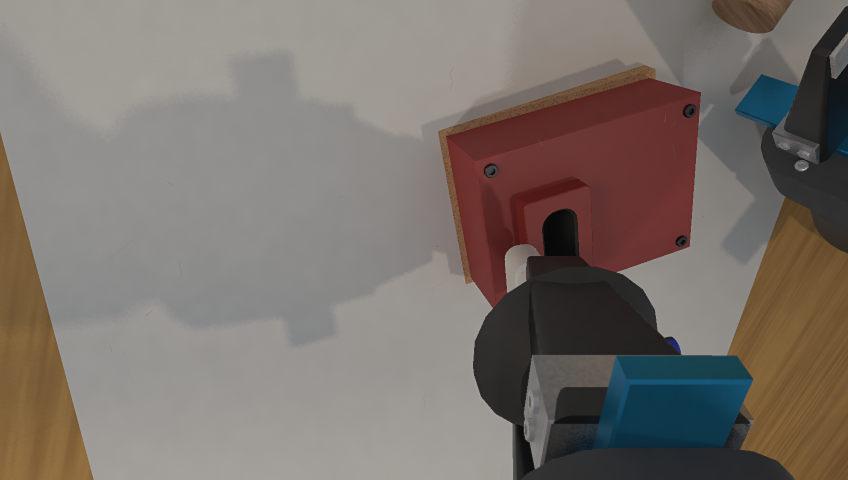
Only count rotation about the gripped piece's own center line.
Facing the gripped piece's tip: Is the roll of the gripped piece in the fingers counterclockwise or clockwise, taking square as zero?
Clockwise
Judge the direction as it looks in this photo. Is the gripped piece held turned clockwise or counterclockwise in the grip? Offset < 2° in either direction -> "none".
Counterclockwise
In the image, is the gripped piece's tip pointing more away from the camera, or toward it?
Away
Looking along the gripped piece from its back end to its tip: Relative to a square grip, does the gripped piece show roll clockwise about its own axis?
No
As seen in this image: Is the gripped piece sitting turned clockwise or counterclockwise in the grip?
Counterclockwise
